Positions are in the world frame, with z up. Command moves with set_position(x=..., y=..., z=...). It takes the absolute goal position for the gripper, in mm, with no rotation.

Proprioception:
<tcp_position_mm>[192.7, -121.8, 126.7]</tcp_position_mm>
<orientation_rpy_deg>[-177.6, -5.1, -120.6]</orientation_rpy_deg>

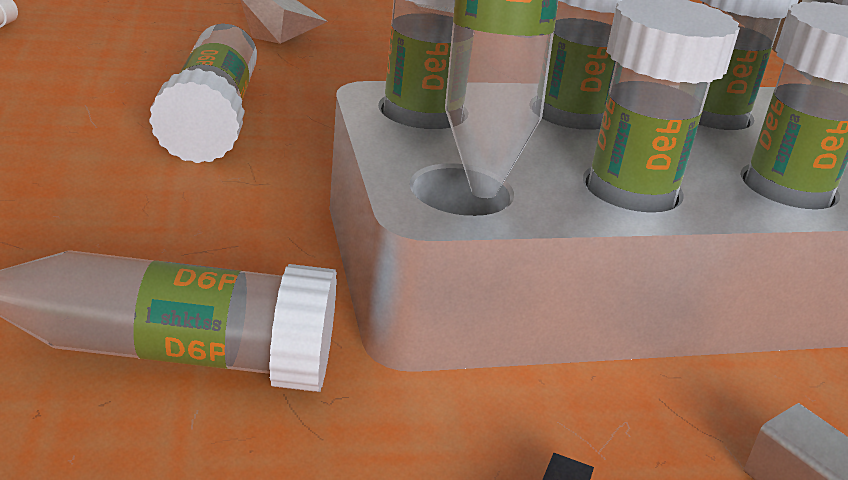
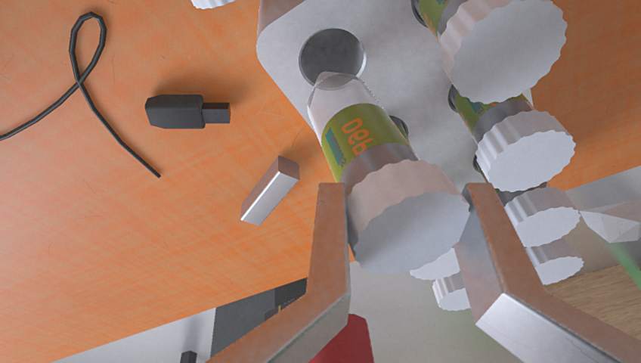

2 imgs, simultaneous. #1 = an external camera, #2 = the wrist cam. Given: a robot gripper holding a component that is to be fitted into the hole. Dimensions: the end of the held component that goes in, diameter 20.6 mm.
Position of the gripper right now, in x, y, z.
[192.7, -121.8, 126.7]
